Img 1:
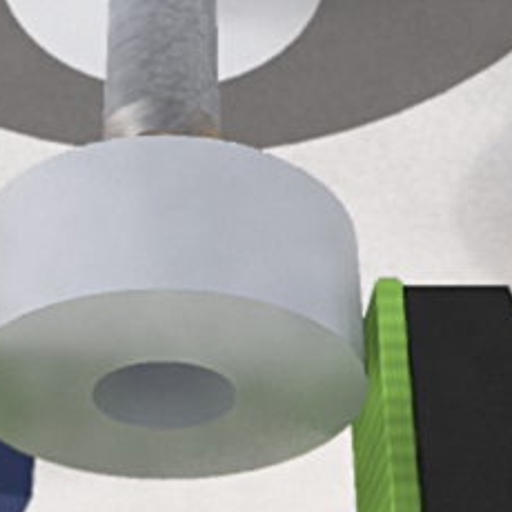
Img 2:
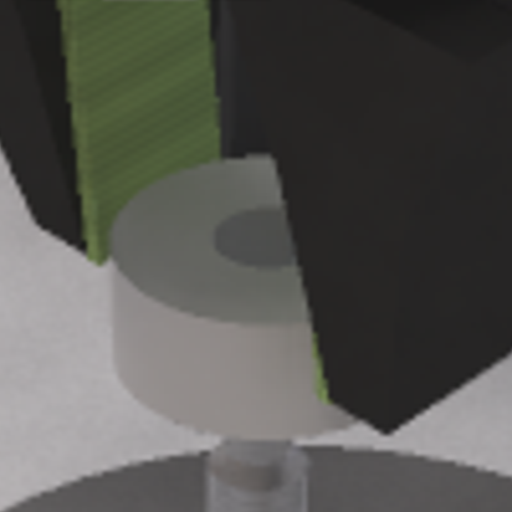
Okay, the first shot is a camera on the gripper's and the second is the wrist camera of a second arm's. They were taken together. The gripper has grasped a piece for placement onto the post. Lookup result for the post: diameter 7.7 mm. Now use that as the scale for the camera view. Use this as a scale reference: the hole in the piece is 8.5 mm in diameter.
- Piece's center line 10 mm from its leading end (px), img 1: (164, 395)
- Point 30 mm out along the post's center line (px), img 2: (266, 99)
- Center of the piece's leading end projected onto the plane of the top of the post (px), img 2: (267, 446)
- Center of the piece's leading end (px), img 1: (165, 252)
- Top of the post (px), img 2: (258, 447)
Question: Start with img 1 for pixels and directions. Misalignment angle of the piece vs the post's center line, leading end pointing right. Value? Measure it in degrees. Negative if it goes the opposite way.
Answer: 0.0
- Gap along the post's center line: 8.4 mm
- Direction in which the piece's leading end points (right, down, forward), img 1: [0.01, -0.87, 0.49]
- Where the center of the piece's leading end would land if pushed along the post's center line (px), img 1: (166, 148)
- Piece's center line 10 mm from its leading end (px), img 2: (269, 238)
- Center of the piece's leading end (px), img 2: (270, 352)
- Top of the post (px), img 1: (161, 154)
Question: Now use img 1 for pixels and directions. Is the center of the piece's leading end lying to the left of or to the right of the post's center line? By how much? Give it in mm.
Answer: Right, 0.4 mm
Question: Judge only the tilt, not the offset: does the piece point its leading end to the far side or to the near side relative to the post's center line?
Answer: Near side
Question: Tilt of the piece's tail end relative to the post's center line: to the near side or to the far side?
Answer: Far side
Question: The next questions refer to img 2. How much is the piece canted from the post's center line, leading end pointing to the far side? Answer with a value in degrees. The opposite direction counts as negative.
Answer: +1.2
